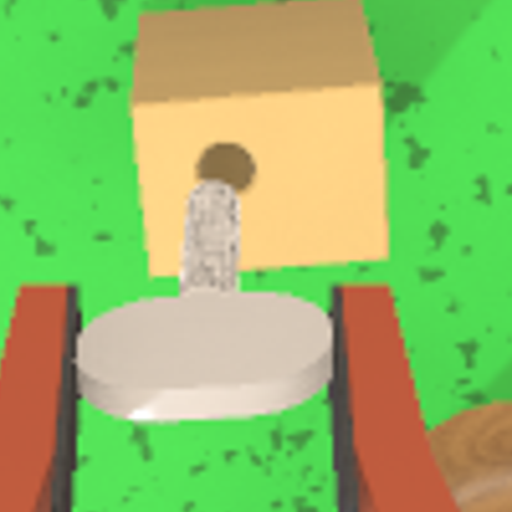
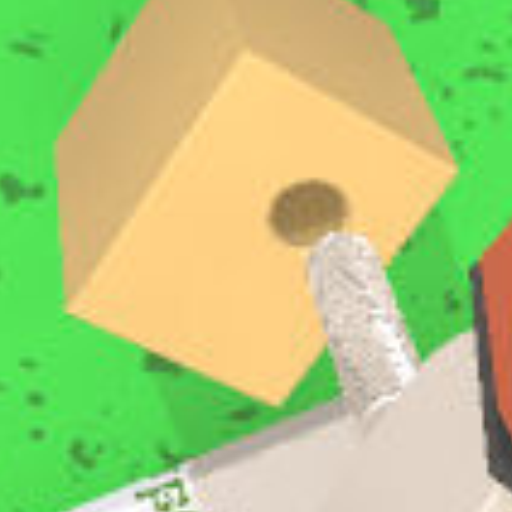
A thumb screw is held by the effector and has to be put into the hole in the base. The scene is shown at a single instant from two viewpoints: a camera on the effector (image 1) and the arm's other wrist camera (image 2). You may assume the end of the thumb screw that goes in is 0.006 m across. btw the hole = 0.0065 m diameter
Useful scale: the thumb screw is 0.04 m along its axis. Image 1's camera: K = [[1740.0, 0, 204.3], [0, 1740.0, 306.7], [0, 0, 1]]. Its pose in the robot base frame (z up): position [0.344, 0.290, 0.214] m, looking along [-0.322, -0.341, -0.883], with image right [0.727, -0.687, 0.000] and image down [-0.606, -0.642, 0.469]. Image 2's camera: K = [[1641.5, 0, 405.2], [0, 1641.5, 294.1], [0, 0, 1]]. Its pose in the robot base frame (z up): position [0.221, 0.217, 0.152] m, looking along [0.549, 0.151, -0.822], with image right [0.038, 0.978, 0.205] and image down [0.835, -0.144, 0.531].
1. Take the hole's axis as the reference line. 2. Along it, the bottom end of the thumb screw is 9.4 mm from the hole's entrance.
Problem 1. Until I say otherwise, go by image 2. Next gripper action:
Tilt the thumb screw's rear end 2° further from the camera, pivoting on its tip. Shift the thumb screw 1 mm to the left and 1 mm further from the camera. Then push it straight in.
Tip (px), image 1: (213, 204)
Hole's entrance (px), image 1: (226, 170)
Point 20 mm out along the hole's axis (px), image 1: (229, 247)
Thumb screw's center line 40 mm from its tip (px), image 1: (201, 403)
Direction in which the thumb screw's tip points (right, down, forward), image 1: [0.03, -0.50, 0.87]
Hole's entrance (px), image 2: (310, 218)
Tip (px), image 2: (341, 263)
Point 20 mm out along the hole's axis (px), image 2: (352, 350)
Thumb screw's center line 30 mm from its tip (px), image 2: (420, 486)
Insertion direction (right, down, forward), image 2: [-0.21, -0.53, 0.82]
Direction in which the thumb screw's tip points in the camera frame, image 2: [-0.20, -0.49, 0.85]
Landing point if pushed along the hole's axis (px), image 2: (322, 206)
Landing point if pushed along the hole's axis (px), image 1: (213, 170)
